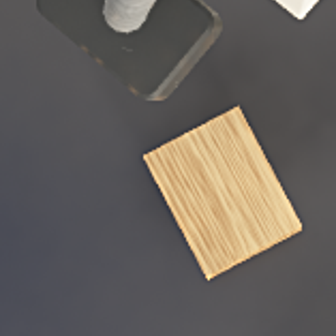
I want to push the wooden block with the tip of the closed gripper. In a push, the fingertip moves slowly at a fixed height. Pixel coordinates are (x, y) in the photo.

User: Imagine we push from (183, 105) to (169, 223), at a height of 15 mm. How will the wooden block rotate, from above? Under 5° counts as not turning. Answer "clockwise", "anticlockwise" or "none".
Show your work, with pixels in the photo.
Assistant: In the photo, it goes mostly down.
The center of mass is at (223, 193).
The push's line passes left of the center of mass.
Pushing down, left of the center of mass, turns it counterclockwise.
Answer: anticlockwise
